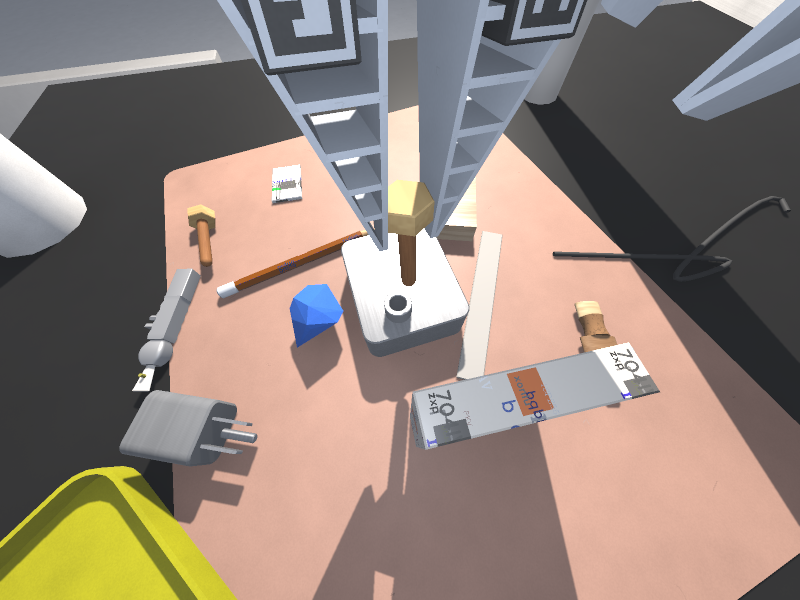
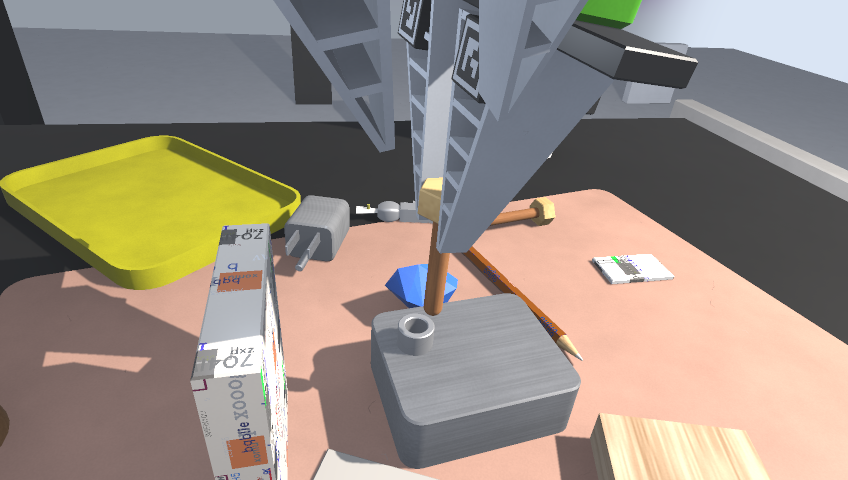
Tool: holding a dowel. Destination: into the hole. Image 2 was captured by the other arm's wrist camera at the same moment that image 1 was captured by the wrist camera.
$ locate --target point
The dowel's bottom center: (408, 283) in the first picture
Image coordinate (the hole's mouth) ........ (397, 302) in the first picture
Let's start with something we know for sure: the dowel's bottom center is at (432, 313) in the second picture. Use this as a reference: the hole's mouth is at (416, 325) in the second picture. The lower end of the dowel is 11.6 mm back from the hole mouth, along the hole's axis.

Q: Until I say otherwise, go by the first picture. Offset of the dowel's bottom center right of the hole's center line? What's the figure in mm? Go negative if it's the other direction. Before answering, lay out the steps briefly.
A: Bottom at (408, 283), hole at (397, 302)
Gap along the axis ≈ 11.6 mm
Pushed straight in, it lands at (408, 293)
Its miss has a component of 11.0 px right
Scale that way ≈ 1.81 px/mm
Offset = 11.0 / 1.81 = 6.1 mm
Answer: 6.1
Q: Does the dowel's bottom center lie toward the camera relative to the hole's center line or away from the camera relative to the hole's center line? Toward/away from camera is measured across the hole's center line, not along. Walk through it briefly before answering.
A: The first picture: bottom at (408, 283), hole at (397, 302)
The second picture: bottom at (432, 313), hole at (416, 325)
Let g be the gap along the axis, d the offset away from the first picture's camera, and s the offset to the right in the first picture
s ≈ 6.1 mm
In the first picture it looks 10.0 mm out along the axis: 0.46 g + 0.89 d - 0.04 s = 10.0
In the second picture it looks 4.9 mm out along the axis: 0.75 g + 0.04 d - 0.66 s = 4.9
Solving: g = 11.6 mm, d = 5.5 mm
Answer: Away
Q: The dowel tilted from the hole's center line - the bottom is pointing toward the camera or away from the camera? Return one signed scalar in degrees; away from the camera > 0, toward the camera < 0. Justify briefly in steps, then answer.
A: Bottom at (408, 283)
50 mm back along its center line: (405, 208)
If it were straight, that would be at (409, 210)
The difference has a component of 2.5 px away from the camera
At about 2.04 px/mm, that's 2.5 / 2.04 = 1.2 mm
Its back end leans asin(1.2 / 50) = 1° that way, so its bottom points toward the camera
Answer: -1
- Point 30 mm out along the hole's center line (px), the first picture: (396, 272)
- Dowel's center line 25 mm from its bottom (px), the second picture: (438, 261)
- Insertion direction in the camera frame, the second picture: [-0.07, 0.85, 0.53]
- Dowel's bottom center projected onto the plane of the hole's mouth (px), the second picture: (429, 335)
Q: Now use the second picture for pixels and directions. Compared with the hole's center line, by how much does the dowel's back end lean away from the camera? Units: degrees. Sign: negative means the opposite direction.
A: 2
